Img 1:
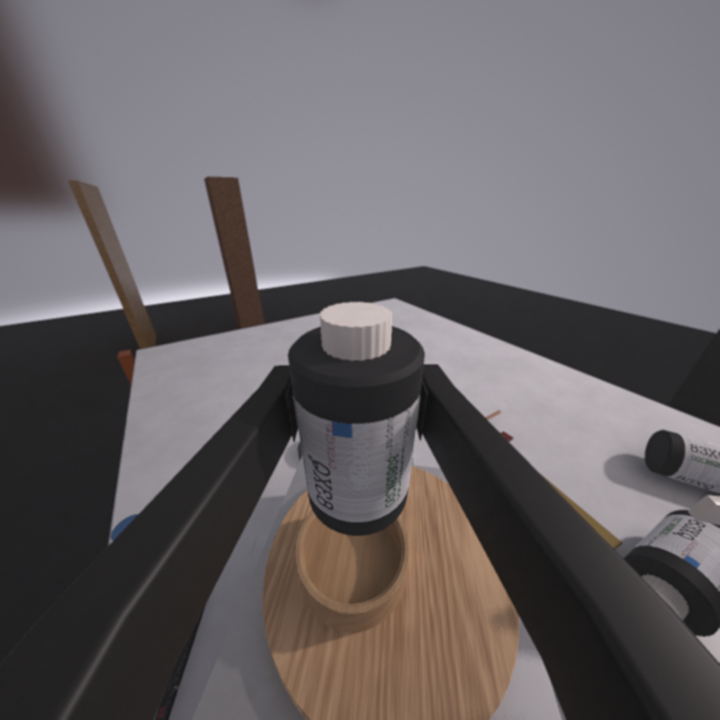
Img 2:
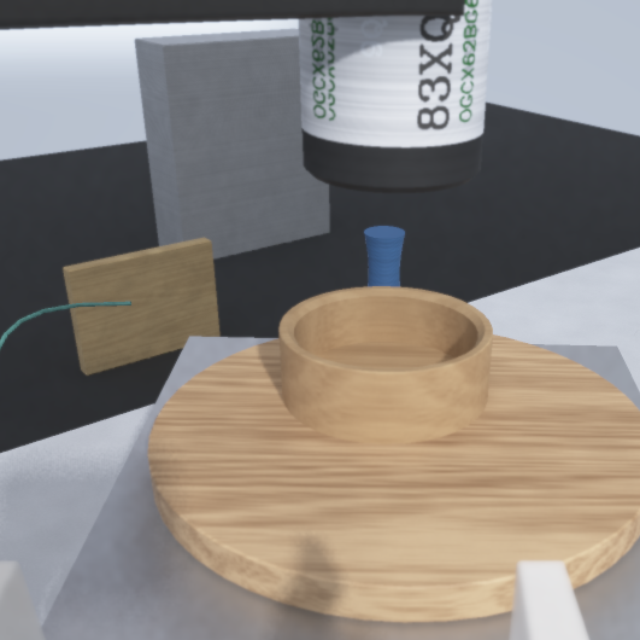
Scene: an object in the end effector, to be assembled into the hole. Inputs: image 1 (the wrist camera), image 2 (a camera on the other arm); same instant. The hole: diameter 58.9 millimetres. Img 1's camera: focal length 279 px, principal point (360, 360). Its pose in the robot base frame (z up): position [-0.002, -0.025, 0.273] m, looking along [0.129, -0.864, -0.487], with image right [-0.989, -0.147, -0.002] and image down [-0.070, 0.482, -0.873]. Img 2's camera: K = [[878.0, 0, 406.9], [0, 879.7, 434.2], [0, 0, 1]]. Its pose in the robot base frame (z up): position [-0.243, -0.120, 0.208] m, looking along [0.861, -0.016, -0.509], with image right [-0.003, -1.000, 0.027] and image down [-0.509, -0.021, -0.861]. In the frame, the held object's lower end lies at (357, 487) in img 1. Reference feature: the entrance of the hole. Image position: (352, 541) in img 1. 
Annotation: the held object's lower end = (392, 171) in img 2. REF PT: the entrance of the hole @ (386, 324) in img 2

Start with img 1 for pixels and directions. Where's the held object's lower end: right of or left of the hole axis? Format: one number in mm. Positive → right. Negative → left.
+4

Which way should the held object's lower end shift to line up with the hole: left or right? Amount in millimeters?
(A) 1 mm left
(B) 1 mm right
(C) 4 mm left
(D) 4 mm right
C
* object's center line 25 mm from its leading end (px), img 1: (357, 453)
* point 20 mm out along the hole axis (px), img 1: (351, 521)
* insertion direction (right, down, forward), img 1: [0.00, 0.87, 0.49]
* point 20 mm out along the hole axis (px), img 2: (387, 264)
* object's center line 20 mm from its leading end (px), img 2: (393, 97)
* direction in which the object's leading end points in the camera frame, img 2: [-0.03, 0.86, 0.51]
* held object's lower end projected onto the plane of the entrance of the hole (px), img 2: (389, 329)
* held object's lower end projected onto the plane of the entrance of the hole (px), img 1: (358, 540)

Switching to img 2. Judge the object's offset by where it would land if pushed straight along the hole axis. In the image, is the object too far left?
No

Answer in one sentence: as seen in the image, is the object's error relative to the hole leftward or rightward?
Its error is rightward.
